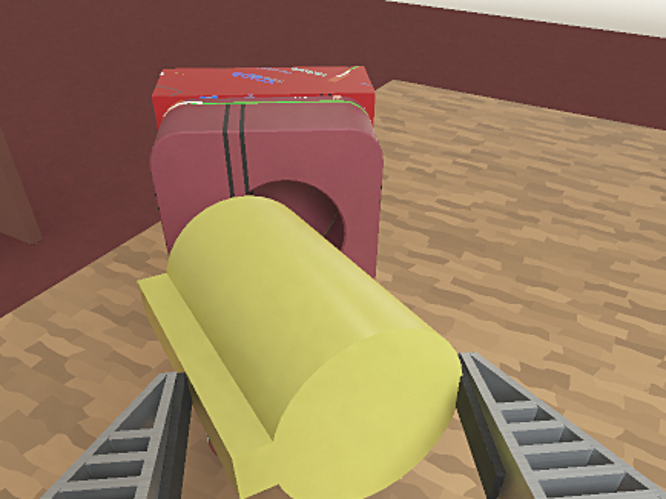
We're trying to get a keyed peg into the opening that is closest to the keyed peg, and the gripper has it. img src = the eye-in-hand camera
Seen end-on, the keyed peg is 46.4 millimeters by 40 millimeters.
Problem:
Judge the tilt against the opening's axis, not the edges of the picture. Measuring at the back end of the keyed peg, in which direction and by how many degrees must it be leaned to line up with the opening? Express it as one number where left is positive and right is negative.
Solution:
+22°

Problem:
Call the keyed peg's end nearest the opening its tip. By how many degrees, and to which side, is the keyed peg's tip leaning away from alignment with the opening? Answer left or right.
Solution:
22 degrees, left

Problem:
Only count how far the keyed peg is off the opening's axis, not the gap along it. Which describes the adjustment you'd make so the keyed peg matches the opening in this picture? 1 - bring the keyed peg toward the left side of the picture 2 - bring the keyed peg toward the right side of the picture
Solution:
2

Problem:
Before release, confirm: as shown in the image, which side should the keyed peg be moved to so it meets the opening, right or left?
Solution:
Right

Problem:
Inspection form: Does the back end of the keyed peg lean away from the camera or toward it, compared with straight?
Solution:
The back end leans 6° toward the camera.

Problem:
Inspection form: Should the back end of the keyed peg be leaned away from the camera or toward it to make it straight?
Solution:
The back end should be leaned 6° away from the camera.

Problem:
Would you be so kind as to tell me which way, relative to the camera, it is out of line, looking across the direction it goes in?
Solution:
Toward the camera
